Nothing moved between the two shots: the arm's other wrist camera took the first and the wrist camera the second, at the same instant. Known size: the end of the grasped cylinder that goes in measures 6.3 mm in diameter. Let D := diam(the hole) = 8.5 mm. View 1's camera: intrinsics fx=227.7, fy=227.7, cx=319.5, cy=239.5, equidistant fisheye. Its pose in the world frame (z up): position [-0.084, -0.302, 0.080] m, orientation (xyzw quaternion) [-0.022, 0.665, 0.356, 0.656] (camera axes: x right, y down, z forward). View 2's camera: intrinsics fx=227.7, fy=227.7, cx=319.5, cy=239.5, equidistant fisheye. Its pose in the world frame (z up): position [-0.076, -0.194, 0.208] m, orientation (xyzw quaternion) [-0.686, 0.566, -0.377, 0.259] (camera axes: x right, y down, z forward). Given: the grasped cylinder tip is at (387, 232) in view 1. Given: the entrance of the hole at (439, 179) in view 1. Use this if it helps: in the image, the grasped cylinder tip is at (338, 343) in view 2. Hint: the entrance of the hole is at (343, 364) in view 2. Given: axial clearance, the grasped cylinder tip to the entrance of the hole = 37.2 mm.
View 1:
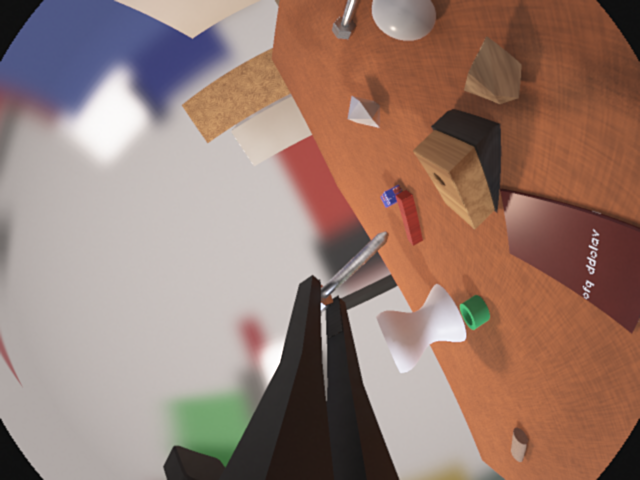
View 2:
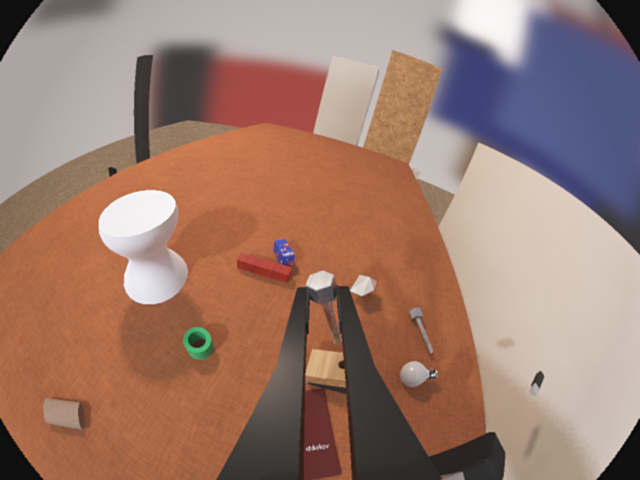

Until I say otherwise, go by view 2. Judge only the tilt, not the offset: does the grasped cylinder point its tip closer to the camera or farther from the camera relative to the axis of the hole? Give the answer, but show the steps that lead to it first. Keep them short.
Tip at (338, 343)
50 mm back along its center line: (324, 296)
If it were straight, that would be at (332, 298)
The difference has a component of 2.8 px farther from the camera
At about 1.23 px/mm, that's 2.8 / 1.23 = 2.3 mm
Its tail end leans asin(2.3 / 50) = 3° that way, so its tip points closer to the camera
Final answer: Closer

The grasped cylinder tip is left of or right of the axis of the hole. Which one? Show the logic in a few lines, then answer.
Tip at (338, 343), hole at (343, 364)
Gap along the axis ≈ 37.2 mm
Pushed straight in, it lands at (341, 365)
Its miss has a component of 2.4 px left
Scale that way ≈ 1.16 px/mm
Offset = 2.4 / 1.16 = 2.1 mm
Final answer: Left

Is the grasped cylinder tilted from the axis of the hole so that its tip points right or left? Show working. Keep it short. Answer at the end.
Tip at (338, 343)
50 mm back along its center line: (324, 296)
If it were straight, that would be at (332, 298)
The difference has a component of 7.7 px left
At about 1.71 px/mm, that's 7.7 / 1.71 = 4.5 mm
Its tail end leans asin(4.5 / 50) = 5° that way, so its tip points right
Final answer: Right
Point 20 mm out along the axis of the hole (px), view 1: (410, 206)
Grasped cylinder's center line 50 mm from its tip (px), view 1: (324, 292)
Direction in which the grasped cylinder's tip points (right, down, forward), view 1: [0.62, -0.68, -0.40]
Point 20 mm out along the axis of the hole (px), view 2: (342, 353)
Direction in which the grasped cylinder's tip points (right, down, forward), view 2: [0.21, 0.85, 0.48]
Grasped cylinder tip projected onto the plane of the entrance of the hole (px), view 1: (441, 182)

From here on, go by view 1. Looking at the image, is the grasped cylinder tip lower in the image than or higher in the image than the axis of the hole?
Lower
